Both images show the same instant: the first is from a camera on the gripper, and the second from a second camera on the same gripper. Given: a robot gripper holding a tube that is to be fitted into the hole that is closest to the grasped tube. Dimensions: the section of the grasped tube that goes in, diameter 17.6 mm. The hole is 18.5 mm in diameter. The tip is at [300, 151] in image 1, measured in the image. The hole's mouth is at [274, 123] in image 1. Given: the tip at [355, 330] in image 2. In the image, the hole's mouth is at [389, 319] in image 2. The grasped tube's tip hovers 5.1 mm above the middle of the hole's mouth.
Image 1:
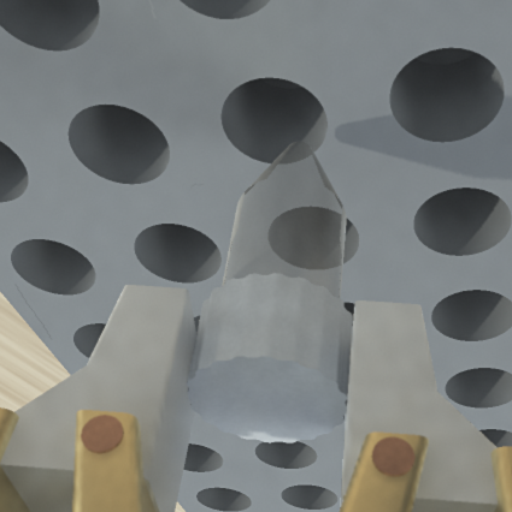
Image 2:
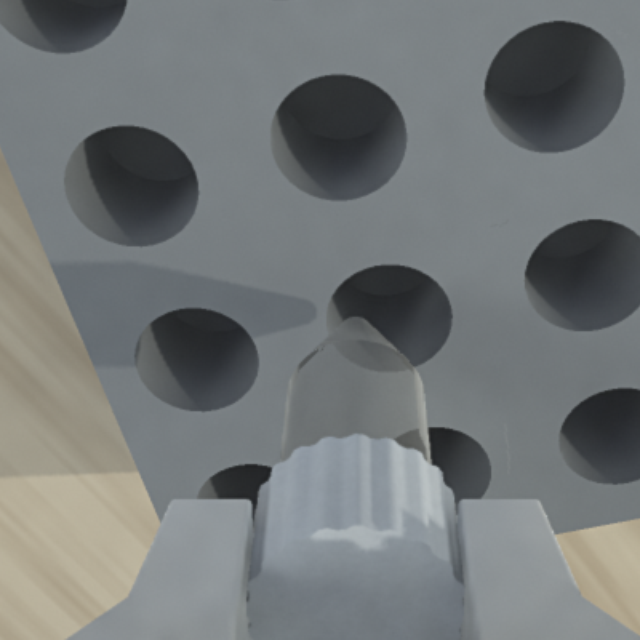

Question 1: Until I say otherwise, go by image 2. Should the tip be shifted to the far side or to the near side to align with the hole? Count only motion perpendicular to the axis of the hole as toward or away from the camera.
Far side
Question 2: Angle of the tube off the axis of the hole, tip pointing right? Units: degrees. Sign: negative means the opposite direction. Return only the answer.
0.0
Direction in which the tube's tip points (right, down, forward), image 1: [0.09, -0.81, 0.58]
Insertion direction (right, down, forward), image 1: [0.09, -0.81, 0.58]
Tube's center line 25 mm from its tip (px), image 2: [355, 444]
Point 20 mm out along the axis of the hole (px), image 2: [393, 403]
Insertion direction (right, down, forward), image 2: [0.00, -0.42, 0.91]
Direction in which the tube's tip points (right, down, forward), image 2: [0.00, -0.42, 0.91]
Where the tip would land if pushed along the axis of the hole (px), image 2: [355, 310]
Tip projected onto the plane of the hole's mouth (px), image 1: [302, 131]
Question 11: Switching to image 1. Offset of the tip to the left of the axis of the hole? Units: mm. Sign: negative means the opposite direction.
-5.1
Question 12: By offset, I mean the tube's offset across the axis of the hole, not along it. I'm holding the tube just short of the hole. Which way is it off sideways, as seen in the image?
Right.
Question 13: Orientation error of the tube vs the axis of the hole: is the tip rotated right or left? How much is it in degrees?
0.0°
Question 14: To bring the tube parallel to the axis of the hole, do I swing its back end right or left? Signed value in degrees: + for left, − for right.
0.0
